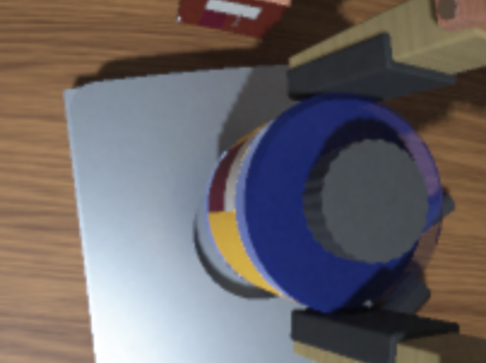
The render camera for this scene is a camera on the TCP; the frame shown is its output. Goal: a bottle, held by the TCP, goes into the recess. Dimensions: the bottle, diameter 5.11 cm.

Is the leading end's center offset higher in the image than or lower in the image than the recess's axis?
Higher
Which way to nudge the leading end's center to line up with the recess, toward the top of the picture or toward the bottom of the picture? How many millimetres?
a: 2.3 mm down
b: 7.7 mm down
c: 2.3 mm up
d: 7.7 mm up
b
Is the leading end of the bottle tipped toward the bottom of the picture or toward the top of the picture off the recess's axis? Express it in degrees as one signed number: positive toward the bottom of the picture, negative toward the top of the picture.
0
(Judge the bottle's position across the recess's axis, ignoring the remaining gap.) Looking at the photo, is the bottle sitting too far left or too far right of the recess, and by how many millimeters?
Too far left, 3.0 mm
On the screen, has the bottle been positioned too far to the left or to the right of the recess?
It has been positioned too far to the left.
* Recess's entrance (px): (260, 231)
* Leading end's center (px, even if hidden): (281, 208)
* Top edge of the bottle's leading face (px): (280, 135)
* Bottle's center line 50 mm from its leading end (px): (342, 203)
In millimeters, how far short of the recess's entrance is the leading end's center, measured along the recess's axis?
Unclear from nearly end-on: about 30 to 53 mm. A look from the side would help.
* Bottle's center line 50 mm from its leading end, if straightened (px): (342, 203)
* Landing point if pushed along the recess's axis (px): (253, 211)
